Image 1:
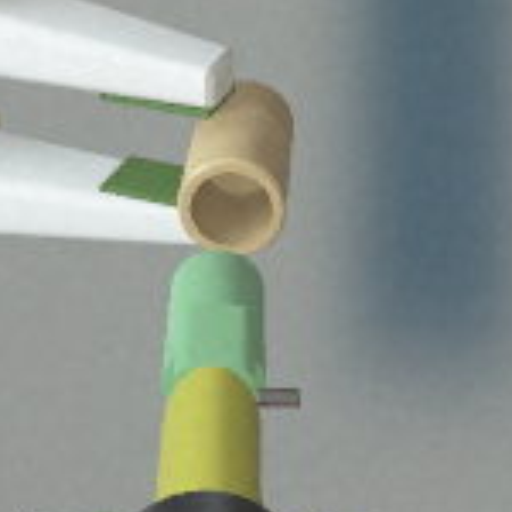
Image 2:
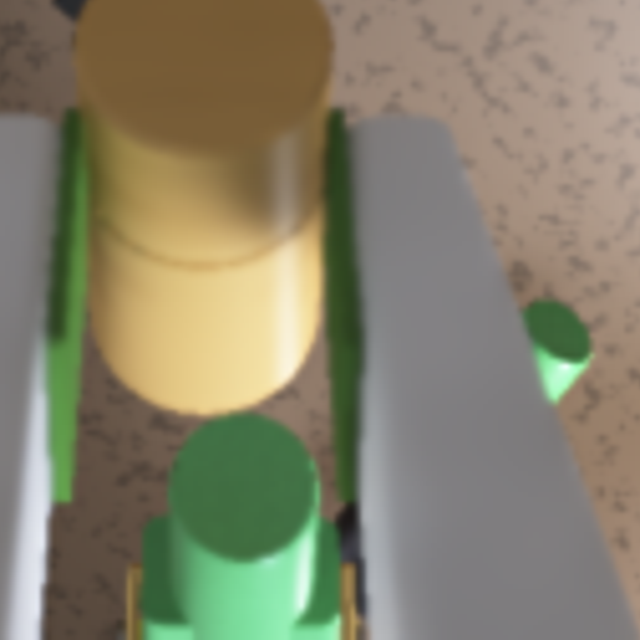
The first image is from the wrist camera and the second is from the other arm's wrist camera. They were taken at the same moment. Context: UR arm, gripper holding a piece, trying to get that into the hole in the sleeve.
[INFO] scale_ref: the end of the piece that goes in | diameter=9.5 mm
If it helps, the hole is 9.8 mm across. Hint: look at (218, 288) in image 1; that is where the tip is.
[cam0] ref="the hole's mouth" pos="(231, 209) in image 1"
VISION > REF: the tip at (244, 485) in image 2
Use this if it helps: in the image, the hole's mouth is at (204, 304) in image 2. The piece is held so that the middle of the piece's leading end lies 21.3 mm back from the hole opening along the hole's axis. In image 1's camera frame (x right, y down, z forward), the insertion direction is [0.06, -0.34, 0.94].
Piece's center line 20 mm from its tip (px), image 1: (212, 410)
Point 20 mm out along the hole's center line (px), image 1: (215, 302)
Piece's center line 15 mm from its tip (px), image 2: (240, 579)
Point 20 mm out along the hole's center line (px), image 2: (204, 479)
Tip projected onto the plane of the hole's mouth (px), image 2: (248, 300)
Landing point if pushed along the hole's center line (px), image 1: (234, 190)

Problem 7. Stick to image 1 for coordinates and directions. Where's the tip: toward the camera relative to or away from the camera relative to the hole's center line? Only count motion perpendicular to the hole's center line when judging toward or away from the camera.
Toward

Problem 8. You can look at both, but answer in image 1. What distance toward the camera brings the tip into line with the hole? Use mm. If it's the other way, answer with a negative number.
-2.5

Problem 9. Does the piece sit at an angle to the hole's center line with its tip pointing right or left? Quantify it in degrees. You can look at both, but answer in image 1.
4° left

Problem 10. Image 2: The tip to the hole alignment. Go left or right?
Left
